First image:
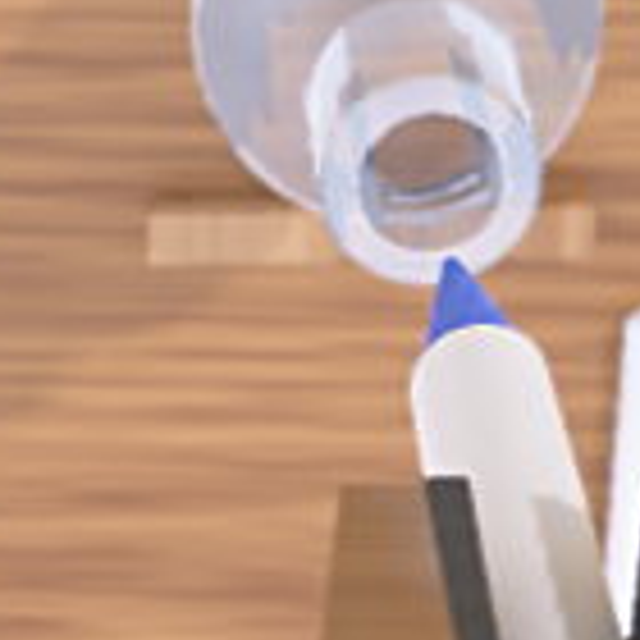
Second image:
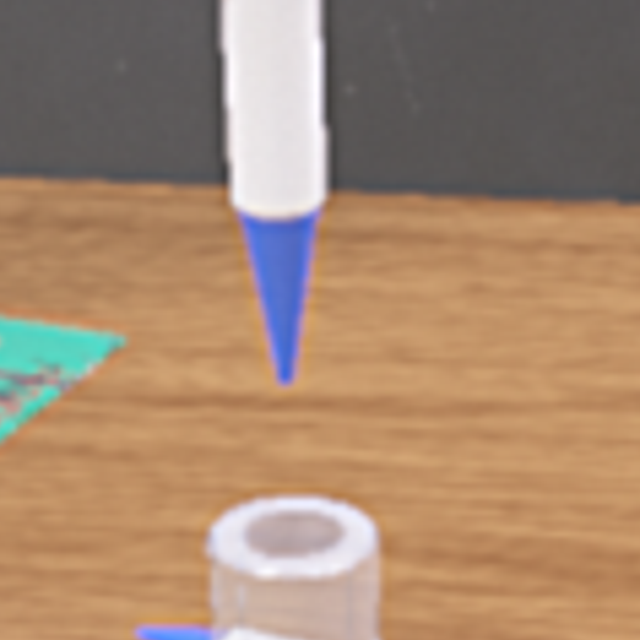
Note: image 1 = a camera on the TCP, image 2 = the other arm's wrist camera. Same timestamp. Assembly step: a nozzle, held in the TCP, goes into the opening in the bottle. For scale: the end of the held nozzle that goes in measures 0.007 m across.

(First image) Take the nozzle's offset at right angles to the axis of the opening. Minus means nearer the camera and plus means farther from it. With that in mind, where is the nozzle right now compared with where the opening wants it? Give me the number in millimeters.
-1 mm
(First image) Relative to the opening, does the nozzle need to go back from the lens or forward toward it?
Back from the lens, 1 mm.
